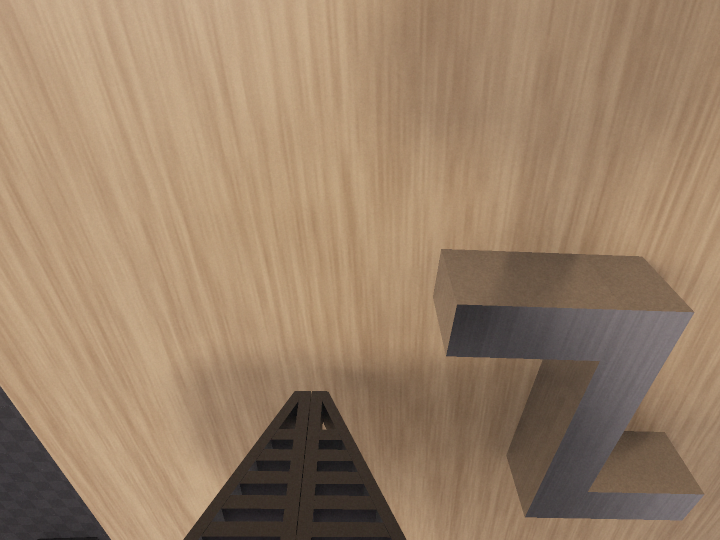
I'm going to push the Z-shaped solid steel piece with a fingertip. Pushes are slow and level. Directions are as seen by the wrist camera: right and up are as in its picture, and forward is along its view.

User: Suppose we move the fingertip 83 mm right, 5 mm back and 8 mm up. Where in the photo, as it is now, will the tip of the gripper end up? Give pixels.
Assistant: (634, 375)

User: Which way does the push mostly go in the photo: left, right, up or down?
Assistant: right

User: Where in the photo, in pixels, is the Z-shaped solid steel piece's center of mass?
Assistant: (576, 401)

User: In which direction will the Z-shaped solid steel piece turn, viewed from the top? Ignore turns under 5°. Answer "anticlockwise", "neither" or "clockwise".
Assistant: clockwise

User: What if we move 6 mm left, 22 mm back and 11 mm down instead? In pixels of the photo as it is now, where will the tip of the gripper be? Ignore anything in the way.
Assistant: (276, 479)
